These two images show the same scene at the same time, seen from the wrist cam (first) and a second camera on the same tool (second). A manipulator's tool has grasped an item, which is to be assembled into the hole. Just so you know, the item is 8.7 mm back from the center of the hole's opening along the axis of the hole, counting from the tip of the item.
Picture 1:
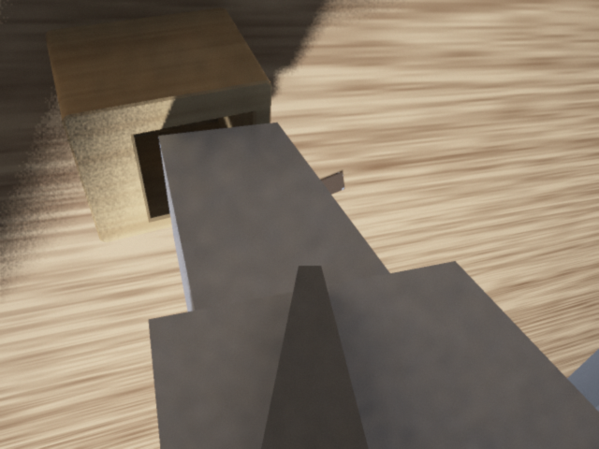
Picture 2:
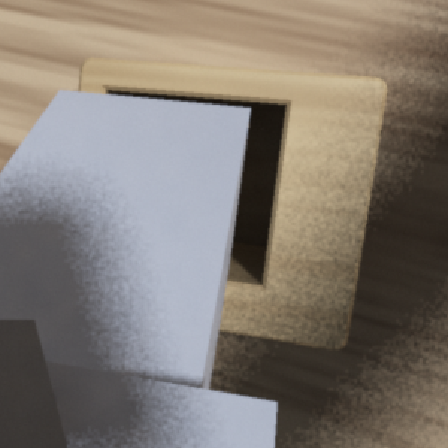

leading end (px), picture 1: (224, 182)
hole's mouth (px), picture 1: (200, 169)
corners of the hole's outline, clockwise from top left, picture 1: (134, 136), (253, 113), (253, 195), (151, 220)
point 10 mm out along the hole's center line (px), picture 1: (207, 187)
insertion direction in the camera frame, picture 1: [-0.37, -0.71, 0.60]
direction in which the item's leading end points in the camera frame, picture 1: [-0.29, -0.48, 0.83]
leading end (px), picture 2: (146, 184)
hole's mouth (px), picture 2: (181, 186)
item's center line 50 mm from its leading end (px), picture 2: (101, 304)
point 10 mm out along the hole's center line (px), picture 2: (172, 191)
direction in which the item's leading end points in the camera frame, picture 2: [0.29, -0.49, 0.82]
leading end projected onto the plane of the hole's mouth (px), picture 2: (154, 180)
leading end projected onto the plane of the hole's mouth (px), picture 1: (217, 166)
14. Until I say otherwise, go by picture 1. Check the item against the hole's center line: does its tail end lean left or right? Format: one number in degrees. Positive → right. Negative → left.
-1
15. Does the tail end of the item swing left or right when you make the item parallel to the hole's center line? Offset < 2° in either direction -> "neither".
neither
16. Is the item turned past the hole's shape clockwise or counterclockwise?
clockwise
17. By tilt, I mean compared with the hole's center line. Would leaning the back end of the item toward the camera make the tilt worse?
Yes
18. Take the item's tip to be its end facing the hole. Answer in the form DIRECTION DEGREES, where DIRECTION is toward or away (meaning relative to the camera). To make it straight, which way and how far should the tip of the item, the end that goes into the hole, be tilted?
toward 19
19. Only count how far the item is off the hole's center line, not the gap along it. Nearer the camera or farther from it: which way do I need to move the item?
Nearer the camera.
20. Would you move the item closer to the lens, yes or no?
Yes
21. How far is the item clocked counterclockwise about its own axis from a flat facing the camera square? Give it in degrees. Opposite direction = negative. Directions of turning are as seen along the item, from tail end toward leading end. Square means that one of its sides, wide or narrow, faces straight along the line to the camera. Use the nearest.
-15
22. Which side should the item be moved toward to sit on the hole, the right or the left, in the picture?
left
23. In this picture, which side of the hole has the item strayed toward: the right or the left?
It has strayed toward the right.
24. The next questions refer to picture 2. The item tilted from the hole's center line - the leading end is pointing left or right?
left
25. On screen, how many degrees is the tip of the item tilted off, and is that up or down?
19°, up
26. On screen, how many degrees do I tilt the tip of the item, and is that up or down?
19°, down
